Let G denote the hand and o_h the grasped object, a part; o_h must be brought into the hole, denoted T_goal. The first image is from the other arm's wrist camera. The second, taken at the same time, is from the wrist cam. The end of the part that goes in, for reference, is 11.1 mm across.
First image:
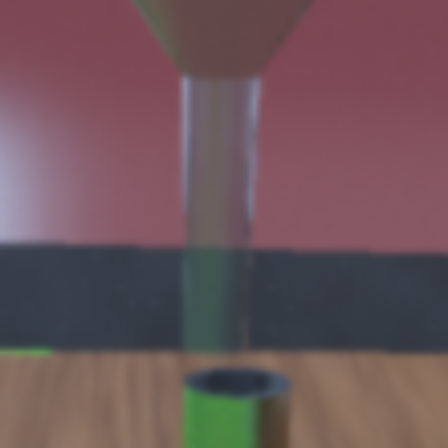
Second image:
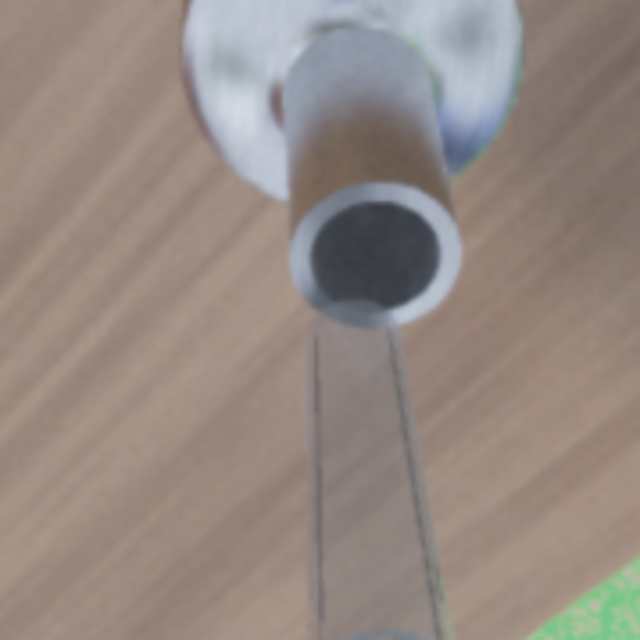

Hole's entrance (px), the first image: [236, 381]
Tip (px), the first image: [215, 349]
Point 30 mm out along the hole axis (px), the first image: [241, 178]
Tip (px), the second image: [353, 338]
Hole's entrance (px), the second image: [375, 258]
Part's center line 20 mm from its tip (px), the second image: [366, 484]
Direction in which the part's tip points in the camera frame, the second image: [-0.06, -0.71, 0.70]
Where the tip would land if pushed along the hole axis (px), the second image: [351, 319]
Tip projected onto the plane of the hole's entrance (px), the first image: [215, 368]
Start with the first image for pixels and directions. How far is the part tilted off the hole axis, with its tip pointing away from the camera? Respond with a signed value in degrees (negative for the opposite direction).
0.0
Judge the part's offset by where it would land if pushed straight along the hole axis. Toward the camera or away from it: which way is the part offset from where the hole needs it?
Away
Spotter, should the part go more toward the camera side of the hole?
Yes
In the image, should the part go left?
No
